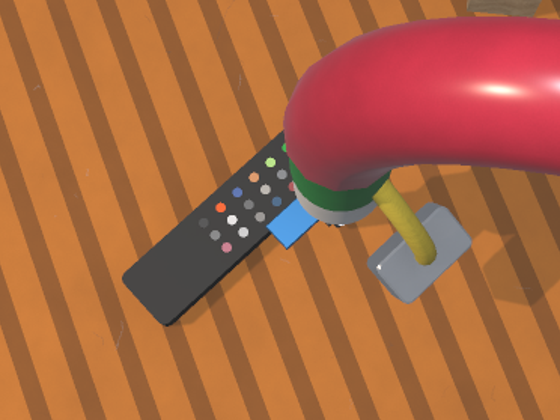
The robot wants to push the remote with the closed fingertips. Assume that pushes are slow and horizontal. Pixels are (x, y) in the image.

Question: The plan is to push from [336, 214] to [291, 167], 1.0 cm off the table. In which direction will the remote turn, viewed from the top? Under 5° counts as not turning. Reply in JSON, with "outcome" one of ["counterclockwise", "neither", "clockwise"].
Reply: {"outcome": "counterclockwise"}
